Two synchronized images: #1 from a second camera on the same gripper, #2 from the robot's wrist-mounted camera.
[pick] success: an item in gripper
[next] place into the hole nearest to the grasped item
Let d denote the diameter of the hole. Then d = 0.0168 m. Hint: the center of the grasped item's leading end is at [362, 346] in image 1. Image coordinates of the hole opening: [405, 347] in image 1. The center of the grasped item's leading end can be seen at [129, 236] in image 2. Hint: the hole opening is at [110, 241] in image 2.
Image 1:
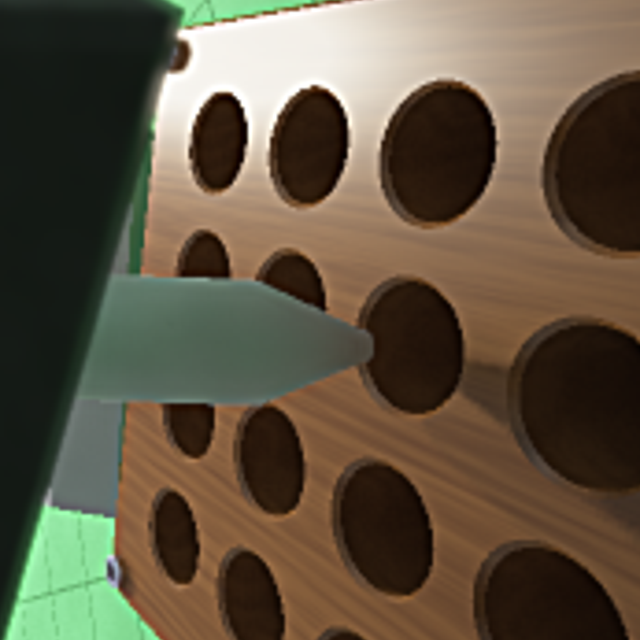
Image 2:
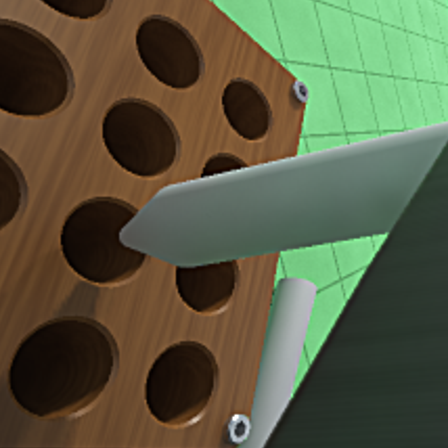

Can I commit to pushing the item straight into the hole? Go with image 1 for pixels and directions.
Yes. It's lined up and straight, so guide it straight in.
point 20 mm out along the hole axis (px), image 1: [247, 342]
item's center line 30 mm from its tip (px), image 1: [127, 338]
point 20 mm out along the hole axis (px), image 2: [187, 225]
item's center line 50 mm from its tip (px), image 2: [346, 193]
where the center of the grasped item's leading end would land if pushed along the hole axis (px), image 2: [110, 240]
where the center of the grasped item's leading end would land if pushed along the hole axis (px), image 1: [404, 347]
